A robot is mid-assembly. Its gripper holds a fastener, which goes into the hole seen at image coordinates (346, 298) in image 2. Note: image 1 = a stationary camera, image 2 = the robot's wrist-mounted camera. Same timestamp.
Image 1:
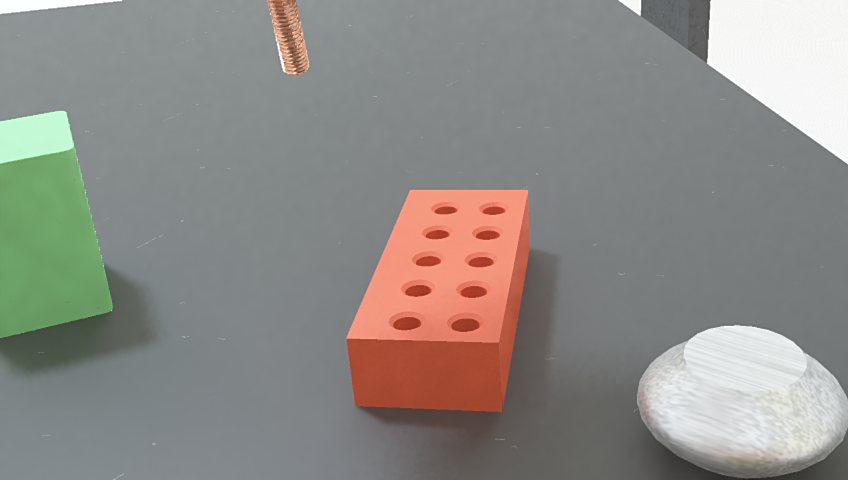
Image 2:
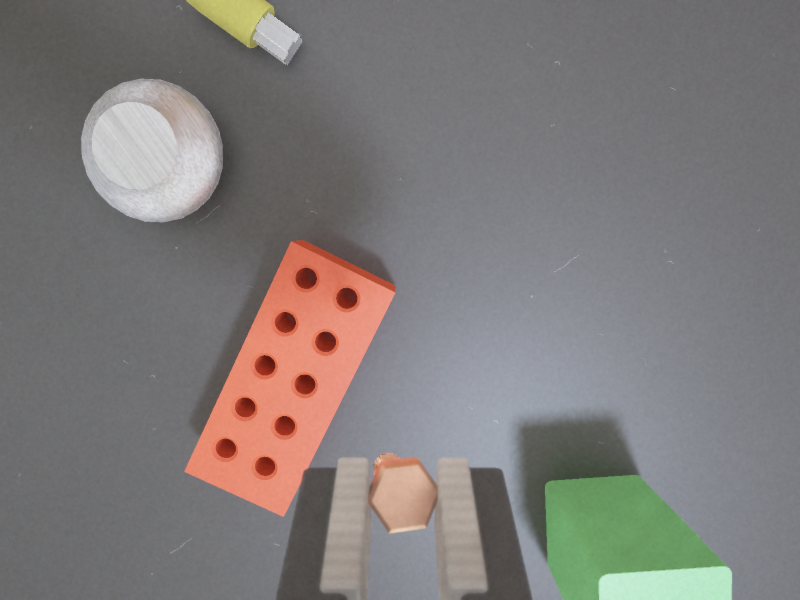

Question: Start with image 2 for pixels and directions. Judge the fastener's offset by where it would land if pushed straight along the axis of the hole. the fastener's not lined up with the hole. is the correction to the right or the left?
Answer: to the left
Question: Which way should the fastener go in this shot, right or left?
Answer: It should go left.
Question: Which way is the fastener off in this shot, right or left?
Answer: It's off to the right.
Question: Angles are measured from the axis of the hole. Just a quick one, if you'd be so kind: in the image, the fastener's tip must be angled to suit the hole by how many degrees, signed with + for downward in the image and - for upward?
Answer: -18°
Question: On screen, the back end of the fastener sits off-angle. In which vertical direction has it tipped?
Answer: Up
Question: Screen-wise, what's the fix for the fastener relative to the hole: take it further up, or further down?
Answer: Take it further up on the screen.
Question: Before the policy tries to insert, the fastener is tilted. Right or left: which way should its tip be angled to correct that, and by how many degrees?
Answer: Right, 6 degrees
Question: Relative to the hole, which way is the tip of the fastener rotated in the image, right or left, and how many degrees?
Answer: Left, 6 degrees
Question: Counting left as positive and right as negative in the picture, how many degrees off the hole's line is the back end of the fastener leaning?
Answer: -6°
